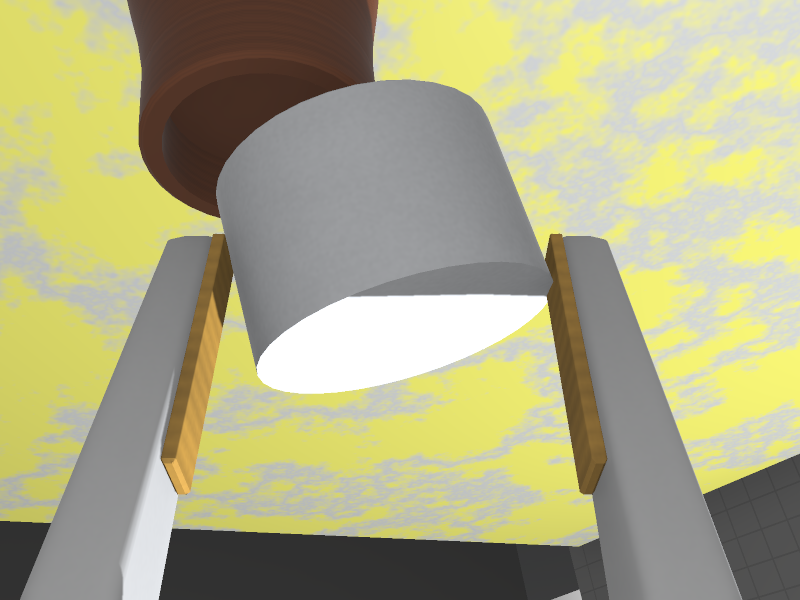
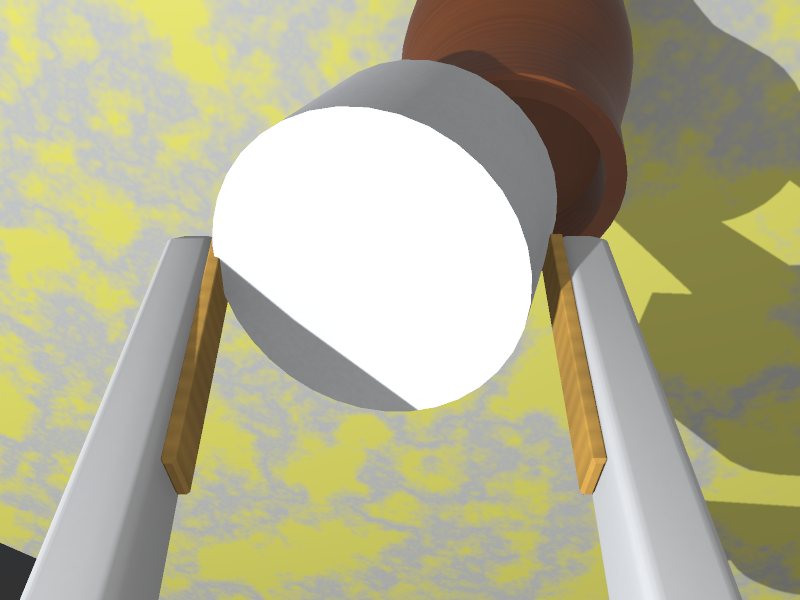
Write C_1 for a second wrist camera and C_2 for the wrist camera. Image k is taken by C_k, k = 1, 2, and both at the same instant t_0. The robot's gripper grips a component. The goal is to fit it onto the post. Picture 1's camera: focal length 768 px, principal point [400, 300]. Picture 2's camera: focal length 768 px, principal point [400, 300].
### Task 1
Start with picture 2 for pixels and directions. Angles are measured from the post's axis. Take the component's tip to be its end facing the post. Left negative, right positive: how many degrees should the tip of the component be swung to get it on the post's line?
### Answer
-9.3°

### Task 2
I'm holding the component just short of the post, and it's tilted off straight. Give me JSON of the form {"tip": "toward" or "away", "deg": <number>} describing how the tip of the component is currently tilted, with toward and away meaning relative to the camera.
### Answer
{"tip": "away", "deg": 9.7}

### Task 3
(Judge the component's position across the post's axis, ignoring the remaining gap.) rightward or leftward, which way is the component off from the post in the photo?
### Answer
leftward
